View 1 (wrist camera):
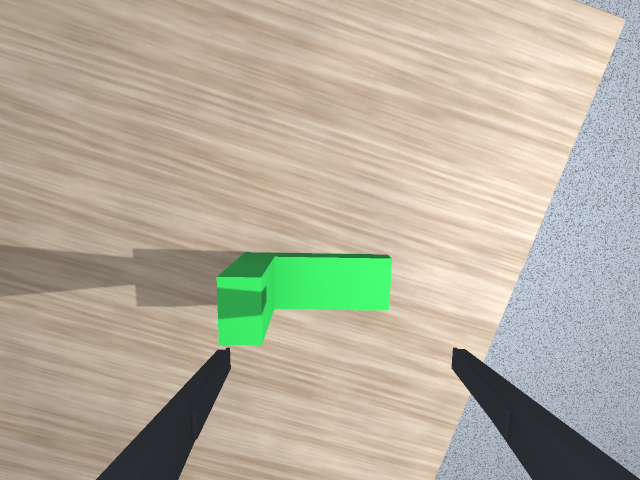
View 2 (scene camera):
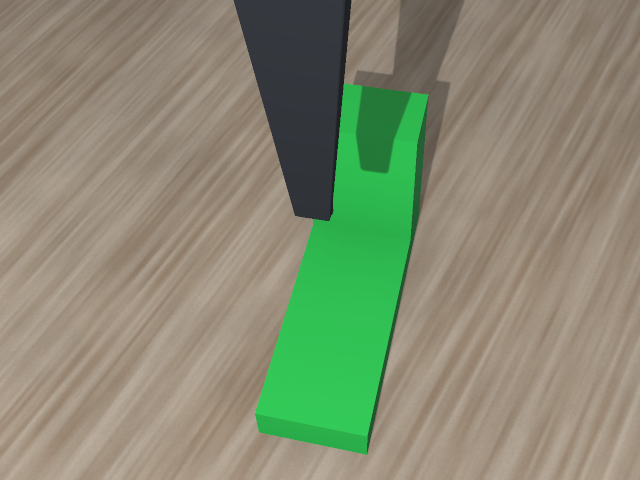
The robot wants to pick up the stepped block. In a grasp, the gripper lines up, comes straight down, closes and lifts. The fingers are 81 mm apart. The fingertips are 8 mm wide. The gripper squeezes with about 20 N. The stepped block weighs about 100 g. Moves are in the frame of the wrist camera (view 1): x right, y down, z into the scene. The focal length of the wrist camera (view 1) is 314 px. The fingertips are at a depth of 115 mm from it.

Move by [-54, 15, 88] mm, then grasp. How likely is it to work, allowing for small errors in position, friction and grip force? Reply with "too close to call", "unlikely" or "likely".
too close to call

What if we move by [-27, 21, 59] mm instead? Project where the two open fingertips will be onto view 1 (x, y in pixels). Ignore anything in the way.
[212, 356] and [359, 356]

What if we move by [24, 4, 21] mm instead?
[301, 347] and [487, 347]
